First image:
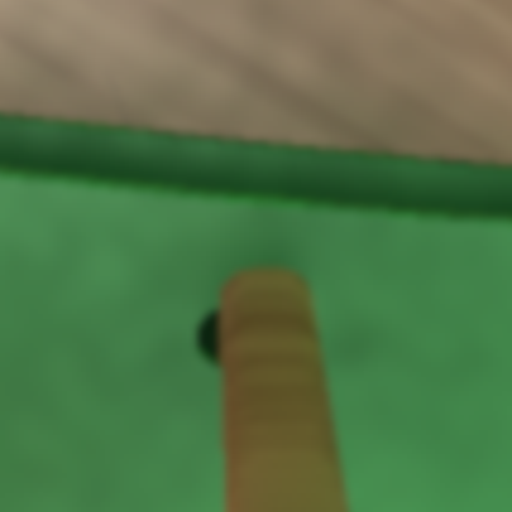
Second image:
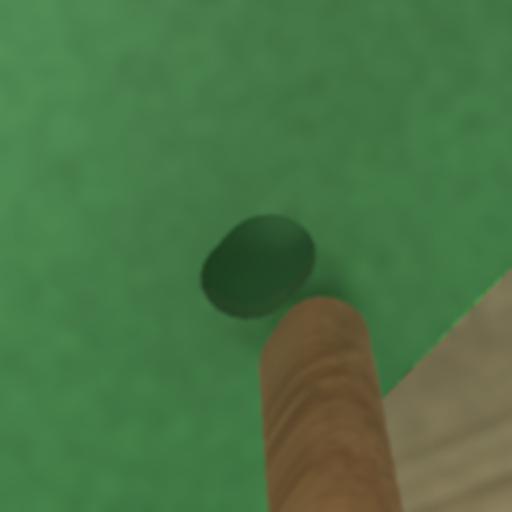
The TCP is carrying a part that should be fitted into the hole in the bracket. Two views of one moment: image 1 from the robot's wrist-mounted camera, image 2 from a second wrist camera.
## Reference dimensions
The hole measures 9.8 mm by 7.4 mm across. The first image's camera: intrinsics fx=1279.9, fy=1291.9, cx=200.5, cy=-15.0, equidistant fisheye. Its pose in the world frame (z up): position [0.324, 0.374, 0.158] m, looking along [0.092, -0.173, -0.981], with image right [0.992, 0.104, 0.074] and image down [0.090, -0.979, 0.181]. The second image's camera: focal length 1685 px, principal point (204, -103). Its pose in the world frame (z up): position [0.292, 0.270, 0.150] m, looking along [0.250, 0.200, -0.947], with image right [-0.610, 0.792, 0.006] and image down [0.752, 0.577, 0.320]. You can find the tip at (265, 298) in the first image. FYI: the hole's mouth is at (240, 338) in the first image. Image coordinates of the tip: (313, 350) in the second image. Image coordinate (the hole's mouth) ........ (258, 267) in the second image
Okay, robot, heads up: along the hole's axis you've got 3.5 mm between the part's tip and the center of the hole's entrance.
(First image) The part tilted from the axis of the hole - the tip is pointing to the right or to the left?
Right
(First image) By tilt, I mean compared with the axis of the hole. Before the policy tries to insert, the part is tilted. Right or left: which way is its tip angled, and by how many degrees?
Right, 4.9 degrees
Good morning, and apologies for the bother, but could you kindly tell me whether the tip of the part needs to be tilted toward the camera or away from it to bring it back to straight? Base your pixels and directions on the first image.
Away
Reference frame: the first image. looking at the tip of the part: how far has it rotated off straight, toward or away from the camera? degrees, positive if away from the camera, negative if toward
-1.9°
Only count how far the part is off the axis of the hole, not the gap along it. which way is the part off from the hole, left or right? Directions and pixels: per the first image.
right
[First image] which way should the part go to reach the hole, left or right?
left
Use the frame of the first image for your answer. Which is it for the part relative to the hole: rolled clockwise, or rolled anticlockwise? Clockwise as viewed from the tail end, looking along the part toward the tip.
Anticlockwise
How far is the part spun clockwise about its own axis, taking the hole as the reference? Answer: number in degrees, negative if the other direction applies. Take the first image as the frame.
-7.6
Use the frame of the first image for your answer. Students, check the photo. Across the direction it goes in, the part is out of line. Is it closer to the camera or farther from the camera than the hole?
Closer
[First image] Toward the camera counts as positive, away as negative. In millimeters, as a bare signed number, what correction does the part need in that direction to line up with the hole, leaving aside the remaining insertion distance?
-5.5
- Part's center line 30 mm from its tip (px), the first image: (282, 466)
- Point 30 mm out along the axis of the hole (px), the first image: (277, 491)
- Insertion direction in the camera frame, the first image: [-0.07, -0.18, 0.98]
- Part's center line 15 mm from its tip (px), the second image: (327, 459)
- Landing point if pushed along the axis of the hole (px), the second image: (310, 323)
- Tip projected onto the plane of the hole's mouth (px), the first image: (261, 284)
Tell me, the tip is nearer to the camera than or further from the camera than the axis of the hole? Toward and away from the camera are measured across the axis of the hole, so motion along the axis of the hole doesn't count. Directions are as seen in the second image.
Further
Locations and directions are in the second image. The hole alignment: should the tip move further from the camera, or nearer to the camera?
Nearer
